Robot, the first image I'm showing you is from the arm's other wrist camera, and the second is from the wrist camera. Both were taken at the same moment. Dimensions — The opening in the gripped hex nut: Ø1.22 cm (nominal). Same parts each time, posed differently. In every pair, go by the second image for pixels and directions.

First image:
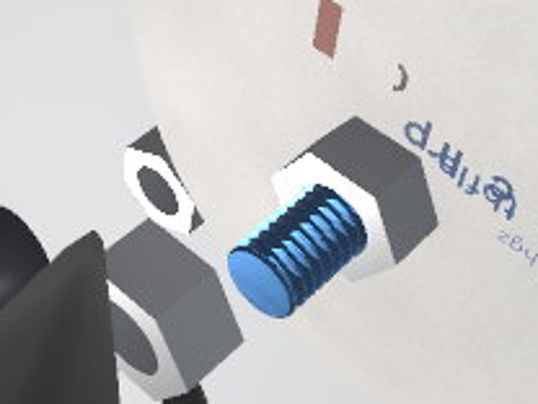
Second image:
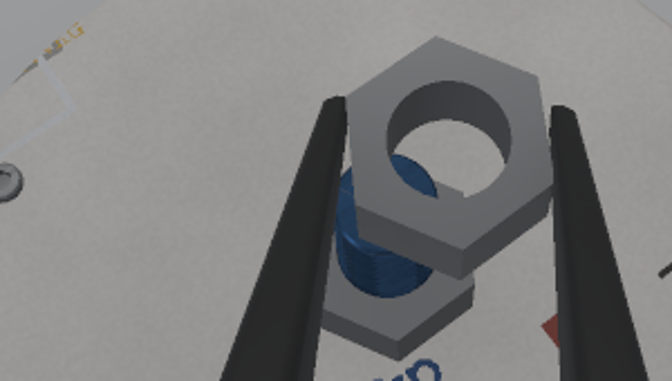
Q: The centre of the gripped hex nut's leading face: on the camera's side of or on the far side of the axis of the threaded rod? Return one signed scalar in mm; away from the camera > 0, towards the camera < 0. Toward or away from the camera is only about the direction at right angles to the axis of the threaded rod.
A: -0.7
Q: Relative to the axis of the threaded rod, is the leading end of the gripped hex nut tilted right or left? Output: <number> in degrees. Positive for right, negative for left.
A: 0
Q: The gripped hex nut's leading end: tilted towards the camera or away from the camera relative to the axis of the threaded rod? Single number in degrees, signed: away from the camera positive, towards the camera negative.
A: 0
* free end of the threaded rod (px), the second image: [385, 201]

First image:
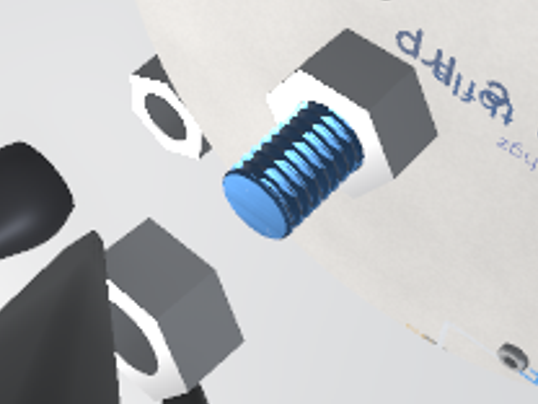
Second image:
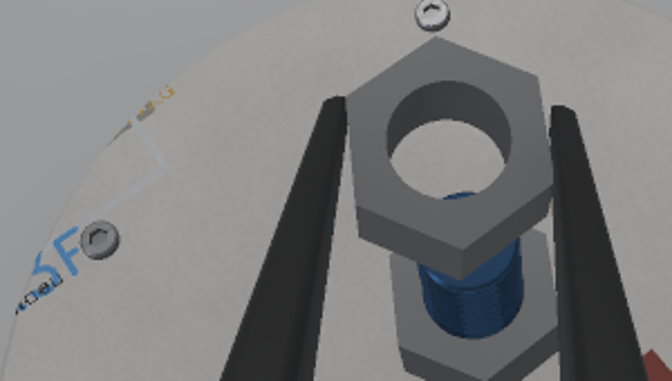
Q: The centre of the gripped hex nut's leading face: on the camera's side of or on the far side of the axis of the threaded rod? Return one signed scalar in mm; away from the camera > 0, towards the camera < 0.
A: 1.2
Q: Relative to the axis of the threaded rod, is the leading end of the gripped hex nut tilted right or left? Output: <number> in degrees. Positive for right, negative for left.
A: -4
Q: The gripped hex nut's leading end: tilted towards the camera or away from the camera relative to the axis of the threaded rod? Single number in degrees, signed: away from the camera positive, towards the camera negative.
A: 4
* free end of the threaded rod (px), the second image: [466, 239]

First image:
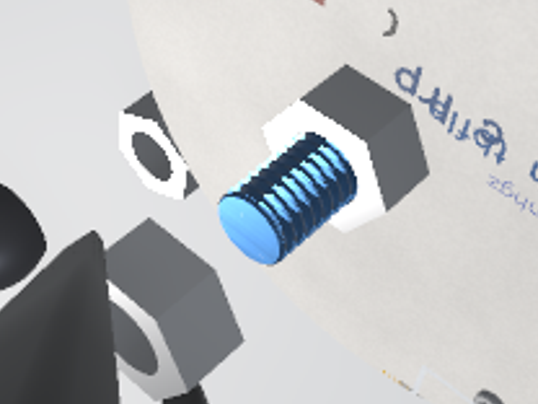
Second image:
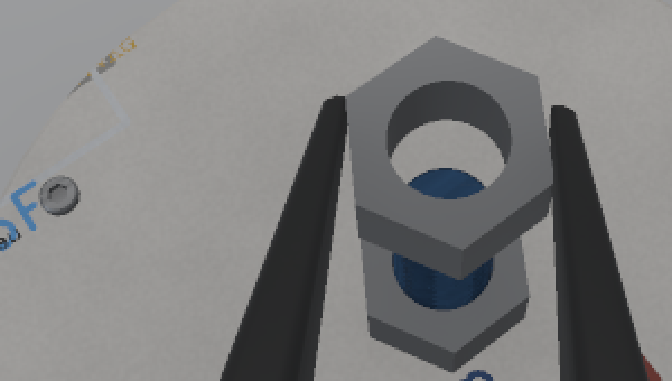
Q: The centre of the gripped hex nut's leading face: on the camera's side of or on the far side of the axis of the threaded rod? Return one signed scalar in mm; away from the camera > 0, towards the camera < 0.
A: 0.0
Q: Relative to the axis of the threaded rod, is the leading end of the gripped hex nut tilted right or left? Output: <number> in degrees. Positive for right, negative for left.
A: 0
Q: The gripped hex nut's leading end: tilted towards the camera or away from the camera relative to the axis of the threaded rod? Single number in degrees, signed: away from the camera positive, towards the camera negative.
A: 0
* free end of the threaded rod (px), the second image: [445, 216]
